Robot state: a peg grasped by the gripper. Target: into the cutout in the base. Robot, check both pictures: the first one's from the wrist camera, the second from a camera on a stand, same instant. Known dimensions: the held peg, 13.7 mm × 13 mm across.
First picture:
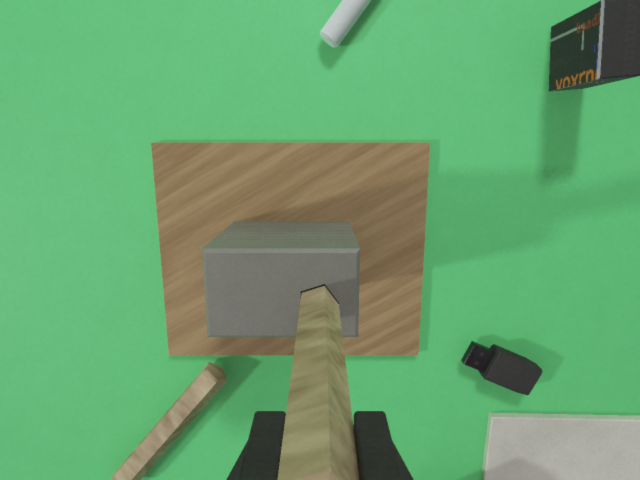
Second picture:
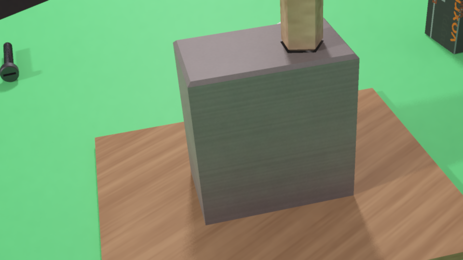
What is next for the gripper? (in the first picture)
It's lined up and straight, so slide it straight in.
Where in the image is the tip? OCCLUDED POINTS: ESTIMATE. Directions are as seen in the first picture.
(318, 303)
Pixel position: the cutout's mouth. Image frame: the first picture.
(318, 303)
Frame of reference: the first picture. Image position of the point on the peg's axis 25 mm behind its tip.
(317, 333)
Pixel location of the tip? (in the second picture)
(302, 43)
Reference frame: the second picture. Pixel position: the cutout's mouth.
(301, 44)
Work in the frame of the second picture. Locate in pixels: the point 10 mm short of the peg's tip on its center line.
(301, 15)
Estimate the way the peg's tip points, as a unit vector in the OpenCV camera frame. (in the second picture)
[0.07, 0.83, 0.55]
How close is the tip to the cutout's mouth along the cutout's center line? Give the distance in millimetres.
0 mm
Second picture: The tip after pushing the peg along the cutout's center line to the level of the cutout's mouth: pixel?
(302, 44)
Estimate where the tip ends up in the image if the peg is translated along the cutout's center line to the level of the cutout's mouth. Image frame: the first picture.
(318, 303)
